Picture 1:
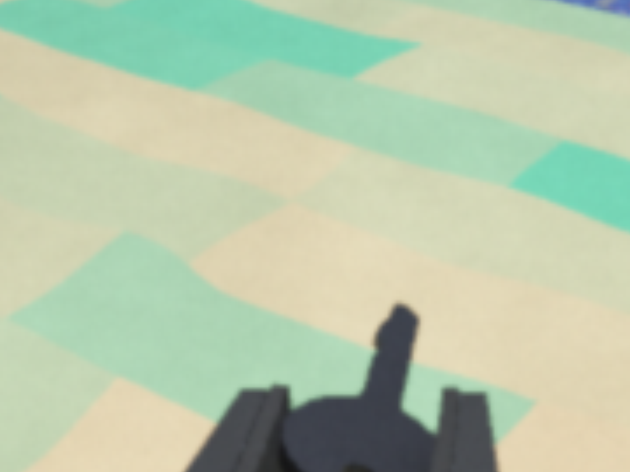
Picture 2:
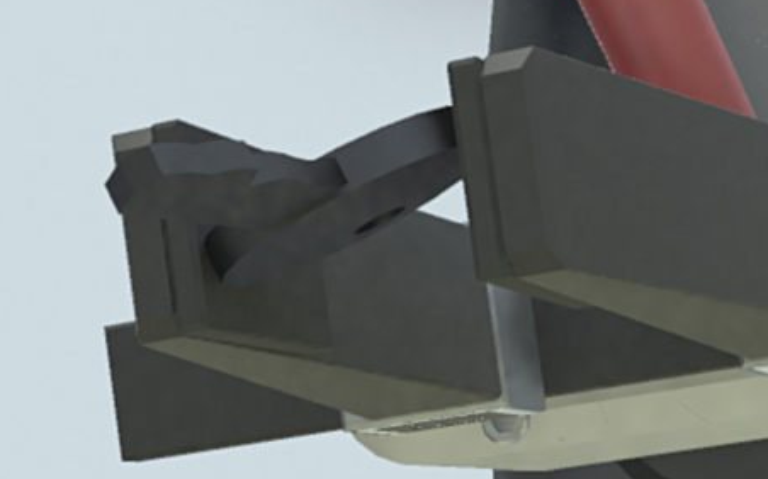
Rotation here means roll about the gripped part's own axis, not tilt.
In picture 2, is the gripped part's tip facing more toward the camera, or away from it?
Toward
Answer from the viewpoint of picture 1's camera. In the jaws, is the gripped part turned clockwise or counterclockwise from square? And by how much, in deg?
19 deg clockwise
